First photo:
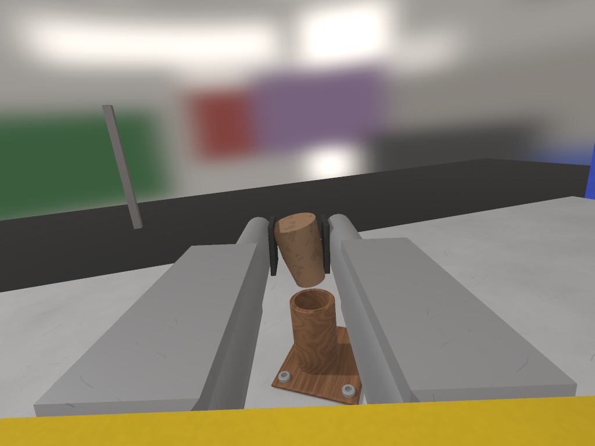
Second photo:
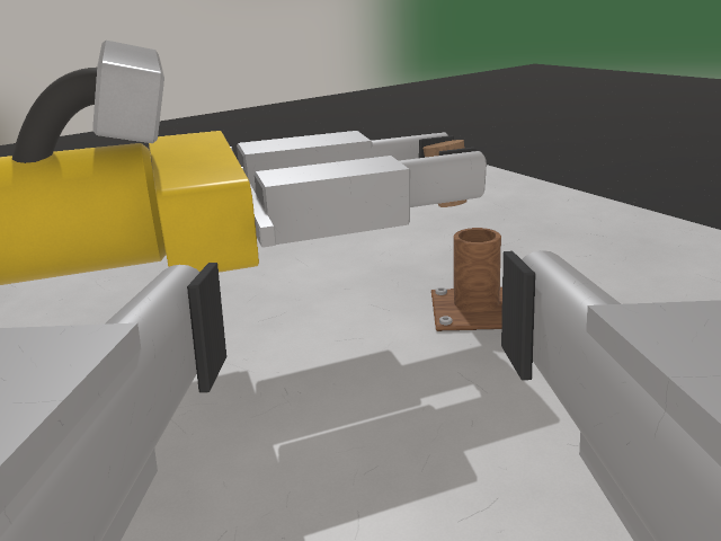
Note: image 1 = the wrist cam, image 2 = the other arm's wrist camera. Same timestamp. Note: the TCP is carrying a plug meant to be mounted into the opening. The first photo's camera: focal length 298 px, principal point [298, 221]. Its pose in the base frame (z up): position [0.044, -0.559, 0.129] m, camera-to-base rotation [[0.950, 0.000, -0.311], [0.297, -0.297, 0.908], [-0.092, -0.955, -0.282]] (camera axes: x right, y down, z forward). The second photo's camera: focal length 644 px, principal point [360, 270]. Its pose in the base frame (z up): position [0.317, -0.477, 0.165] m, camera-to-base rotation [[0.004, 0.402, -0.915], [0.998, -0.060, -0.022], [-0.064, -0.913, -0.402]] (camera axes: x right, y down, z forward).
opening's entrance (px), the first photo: [312, 299]
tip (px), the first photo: [310, 278]
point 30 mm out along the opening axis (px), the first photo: [307, 248]
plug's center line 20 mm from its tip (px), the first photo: [299, 242]
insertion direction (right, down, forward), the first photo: [0.09, 0.95, 0.28]
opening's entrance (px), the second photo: [477, 235]
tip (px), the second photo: [452, 203]
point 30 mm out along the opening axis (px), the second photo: [477, 180]
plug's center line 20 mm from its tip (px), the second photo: [446, 164]
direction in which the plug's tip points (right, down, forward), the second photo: [0.19, 0.95, 0.26]
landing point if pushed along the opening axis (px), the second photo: [453, 240]
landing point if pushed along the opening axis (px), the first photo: [313, 314]

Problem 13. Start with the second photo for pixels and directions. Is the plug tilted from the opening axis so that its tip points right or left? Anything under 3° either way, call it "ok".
right

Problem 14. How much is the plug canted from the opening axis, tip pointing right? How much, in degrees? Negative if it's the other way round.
+9

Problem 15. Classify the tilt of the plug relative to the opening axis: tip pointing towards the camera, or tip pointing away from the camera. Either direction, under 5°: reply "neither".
towards

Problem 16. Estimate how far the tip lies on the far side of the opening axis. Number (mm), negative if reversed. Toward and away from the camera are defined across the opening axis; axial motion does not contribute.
-6.3

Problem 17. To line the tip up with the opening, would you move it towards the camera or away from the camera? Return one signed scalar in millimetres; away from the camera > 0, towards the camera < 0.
+6.3

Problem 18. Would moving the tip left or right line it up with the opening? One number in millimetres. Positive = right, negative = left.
+12.4

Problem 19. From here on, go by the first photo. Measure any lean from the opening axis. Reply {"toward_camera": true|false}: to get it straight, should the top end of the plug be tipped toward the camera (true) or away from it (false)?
{"toward_camera": false}

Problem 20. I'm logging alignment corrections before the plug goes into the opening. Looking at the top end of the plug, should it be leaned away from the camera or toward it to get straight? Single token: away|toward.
away
